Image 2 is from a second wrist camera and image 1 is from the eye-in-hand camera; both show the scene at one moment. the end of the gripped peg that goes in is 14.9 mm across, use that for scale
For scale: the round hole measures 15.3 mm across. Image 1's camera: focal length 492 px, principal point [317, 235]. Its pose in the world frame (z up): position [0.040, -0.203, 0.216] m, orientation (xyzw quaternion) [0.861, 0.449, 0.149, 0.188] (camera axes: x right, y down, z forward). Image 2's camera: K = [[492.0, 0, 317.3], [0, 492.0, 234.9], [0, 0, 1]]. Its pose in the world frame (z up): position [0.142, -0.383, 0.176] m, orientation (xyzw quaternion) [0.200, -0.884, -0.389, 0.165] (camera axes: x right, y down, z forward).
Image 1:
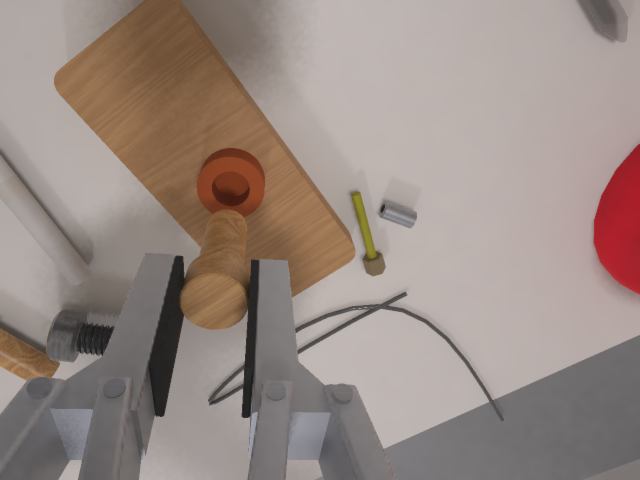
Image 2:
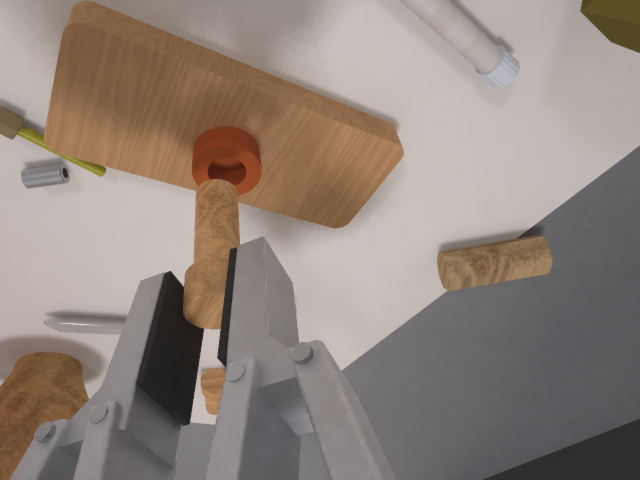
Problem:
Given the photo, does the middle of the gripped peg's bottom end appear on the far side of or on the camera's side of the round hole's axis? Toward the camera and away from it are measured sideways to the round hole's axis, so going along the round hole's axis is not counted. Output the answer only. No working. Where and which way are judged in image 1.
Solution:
Far side
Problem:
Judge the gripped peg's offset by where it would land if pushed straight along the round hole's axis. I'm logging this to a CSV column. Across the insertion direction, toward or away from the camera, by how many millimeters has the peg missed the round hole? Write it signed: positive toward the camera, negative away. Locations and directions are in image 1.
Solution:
-8
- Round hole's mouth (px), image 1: [230, 189]
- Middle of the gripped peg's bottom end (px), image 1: [227, 227]
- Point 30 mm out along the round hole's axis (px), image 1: [225, 220]
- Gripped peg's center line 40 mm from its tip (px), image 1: [217, 285]
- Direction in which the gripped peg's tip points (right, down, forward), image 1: [-0.09, -0.46, 0.89]
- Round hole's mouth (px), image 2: [227, 172]
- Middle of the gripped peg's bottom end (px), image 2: [217, 194]
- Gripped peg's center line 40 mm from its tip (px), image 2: [217, 285]
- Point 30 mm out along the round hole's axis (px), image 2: [228, 229]
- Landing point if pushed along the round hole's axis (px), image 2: [216, 159]
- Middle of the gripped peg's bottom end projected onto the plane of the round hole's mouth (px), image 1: [230, 206]
